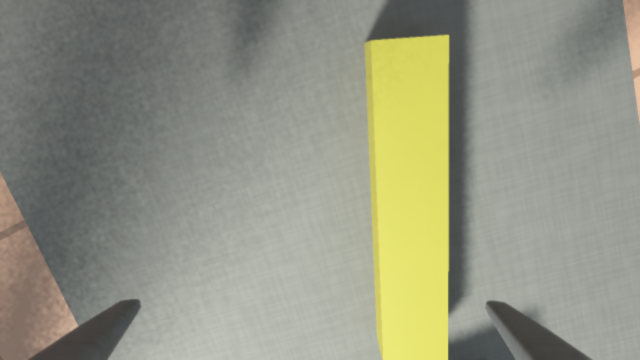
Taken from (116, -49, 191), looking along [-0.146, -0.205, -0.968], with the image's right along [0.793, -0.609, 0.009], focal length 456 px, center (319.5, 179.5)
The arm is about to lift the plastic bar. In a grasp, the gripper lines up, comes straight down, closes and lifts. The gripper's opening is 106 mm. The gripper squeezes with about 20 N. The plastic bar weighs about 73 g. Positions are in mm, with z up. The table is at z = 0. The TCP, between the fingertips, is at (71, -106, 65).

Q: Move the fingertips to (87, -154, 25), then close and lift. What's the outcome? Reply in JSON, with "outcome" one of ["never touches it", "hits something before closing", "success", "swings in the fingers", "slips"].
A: {"outcome": "never touches it"}
